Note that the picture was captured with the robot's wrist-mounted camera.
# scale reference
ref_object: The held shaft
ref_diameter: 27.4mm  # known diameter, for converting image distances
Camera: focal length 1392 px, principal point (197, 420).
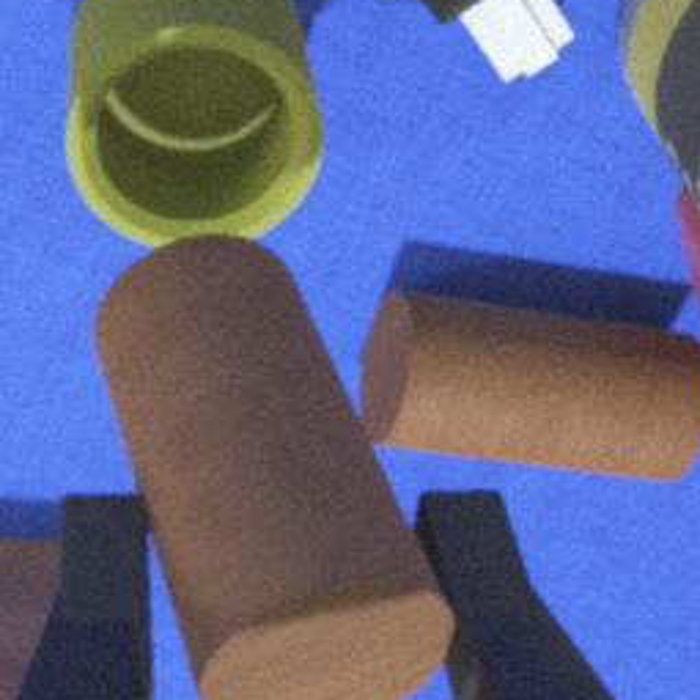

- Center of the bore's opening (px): (195, 145)
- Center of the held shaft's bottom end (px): (196, 318)
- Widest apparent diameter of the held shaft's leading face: 211 px
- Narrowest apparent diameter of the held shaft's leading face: 153 px
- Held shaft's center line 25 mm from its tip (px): (248, 456)
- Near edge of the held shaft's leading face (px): (189, 236)
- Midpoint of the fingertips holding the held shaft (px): (281, 514)
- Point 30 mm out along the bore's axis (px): (208, 272)
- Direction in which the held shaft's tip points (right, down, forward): [-0.25, -0.69, 0.68]
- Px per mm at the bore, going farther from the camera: 6.2
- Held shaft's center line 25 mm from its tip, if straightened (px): (207, 452)
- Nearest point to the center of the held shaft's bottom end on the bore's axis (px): (207, 268)
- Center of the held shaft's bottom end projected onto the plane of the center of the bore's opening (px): (185, 194)
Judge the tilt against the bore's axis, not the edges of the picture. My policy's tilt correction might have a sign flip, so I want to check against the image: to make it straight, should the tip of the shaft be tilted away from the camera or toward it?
The tip should be tilted away from the camera.
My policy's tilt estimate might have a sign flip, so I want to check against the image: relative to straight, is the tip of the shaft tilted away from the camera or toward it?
The tip is tilted toward the camera.
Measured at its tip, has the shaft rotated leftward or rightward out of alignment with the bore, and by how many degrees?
Leftward, 11°
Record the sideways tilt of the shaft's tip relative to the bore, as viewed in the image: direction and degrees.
Left, 11°
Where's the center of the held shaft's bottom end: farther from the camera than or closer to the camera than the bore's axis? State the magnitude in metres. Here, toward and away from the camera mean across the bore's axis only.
0.0078 m farther
